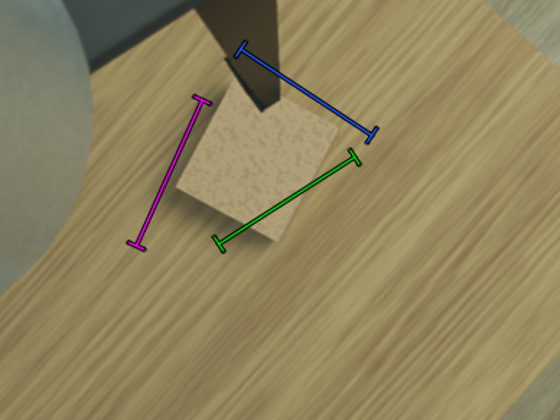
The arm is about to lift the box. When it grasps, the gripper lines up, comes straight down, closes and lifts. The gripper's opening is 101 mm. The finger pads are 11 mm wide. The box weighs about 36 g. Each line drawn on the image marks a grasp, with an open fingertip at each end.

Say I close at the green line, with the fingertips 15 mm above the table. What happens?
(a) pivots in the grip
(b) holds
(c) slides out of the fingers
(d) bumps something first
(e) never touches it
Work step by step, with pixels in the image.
Open fingertips: (218, 244) and (354, 157)
Way in: clear.
The fingers overlap it by 11 mm from their tips.
They meet a corner or a slope.
That's too steep for friction to hold.
Answer: c
